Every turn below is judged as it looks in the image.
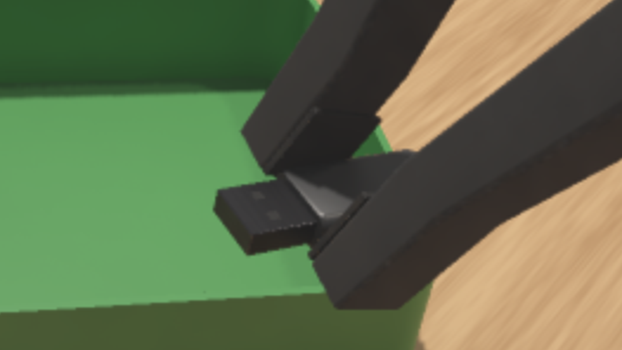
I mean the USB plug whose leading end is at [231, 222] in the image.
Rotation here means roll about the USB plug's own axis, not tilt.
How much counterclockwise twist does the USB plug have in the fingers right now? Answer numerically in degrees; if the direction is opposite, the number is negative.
13.5
